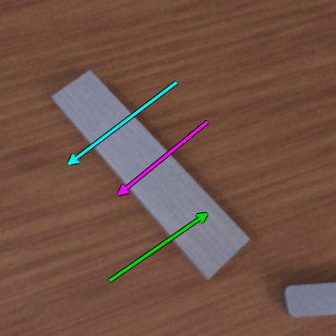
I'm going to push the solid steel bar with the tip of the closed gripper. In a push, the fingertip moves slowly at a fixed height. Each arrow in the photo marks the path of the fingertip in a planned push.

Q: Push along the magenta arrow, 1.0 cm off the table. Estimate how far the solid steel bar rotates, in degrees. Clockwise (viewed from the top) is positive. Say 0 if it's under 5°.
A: 29
